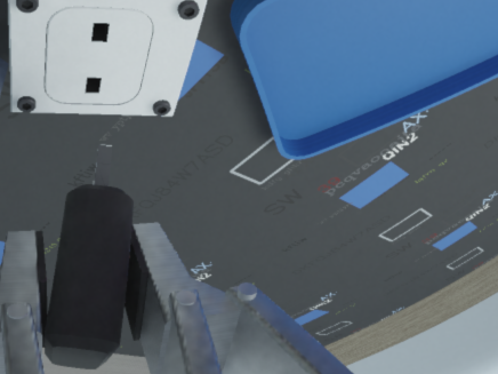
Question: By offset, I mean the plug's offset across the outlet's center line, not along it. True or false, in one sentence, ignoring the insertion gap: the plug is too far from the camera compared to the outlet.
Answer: True, it is too far from the camera.
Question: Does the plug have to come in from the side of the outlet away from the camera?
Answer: Yes
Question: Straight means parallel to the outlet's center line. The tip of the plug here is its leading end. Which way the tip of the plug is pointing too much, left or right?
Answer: It points too much to the right.
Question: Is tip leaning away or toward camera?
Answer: toward
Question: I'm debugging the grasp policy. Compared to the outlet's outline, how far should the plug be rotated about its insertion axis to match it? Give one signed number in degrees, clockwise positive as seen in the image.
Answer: 2.4°
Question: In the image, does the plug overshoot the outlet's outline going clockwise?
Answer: No.
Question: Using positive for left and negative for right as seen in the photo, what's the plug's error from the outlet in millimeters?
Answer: +2 mm
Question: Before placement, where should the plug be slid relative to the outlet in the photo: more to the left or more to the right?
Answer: It should be slid more to the right.
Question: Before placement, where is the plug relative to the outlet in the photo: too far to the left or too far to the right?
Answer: It's too far to the left.
